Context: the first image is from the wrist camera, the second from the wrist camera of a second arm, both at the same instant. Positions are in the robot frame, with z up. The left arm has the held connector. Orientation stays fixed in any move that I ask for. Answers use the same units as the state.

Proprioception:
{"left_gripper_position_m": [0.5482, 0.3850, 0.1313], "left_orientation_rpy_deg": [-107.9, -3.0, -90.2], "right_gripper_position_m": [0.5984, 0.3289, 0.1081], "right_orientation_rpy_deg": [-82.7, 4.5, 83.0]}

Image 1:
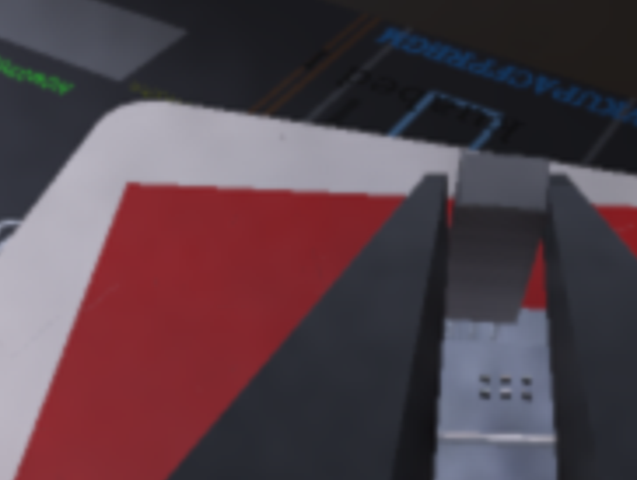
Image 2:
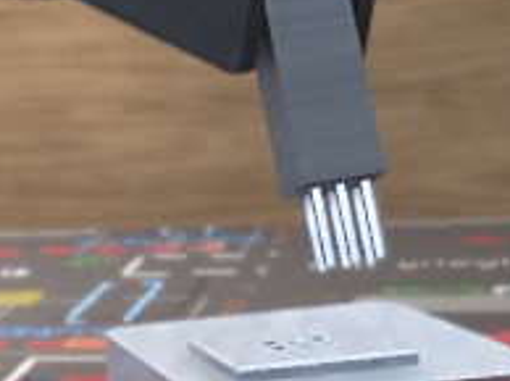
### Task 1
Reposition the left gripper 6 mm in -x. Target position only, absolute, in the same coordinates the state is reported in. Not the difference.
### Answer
[0.5422, 0.3850, 0.1313]
